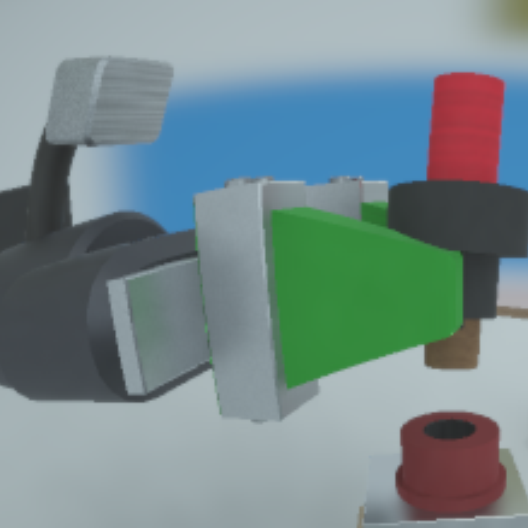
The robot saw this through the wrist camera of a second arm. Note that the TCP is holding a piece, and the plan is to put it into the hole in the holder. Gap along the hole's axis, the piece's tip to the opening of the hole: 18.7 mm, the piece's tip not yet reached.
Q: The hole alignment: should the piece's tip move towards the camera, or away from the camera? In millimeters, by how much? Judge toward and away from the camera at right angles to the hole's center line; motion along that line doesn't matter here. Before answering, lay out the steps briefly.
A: Bottom at (451, 365), hole at (449, 428)
Gap along the axis ≈ 18.7 mm
Pushed straight in, it lands at (452, 441)
Its miss has a component of 13.0 px towards the camera
Scale that way ≈ 1.66 px/mm
Offset = 13.0 / 1.66 = 7.8 mm
=> Away, 7.8 mm
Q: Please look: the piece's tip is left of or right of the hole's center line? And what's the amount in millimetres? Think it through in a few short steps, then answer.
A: Bottom at (451, 365), hole at (449, 428)
Gap along the axis ≈ 18.7 mm
Pushed straight in, it lands at (452, 441)
Its miss has a component of 1.9 px right
Scale that way ≈ 4.13 px/mm
Offset = 1.9 / 4.13 = 0.5 mm
=> Right, 0.5 mm
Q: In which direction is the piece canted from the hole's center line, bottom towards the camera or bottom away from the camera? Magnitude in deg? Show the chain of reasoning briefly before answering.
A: If it were straight, the piece would be seen about 73° from end-on
It's seen about 81° from end-on
Its upper end leans 81 - 73 = 8° away from the camera, so its bottom points towards the camera
=> Towards, 8°
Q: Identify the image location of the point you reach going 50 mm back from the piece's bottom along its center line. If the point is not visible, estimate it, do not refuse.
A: (464, 144)
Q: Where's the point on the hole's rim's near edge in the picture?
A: (450, 439)
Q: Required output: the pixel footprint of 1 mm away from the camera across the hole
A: 1.6
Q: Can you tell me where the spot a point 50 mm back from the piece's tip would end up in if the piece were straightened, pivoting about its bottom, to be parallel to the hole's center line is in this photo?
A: (453, 138)
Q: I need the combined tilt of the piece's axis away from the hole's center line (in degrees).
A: 8°
